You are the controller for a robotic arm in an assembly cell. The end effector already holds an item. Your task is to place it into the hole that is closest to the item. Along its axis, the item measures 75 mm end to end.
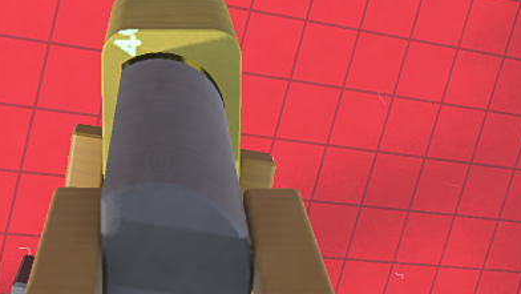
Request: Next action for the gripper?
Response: It's lined up and straight, so guide it straight in.
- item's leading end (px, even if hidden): [159, 120]
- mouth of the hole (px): [159, 114]
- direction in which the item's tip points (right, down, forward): [0.02, -0.21, 0.98]
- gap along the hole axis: 4.1 mm
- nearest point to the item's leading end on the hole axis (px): [159, 120]
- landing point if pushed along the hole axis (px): [159, 115]
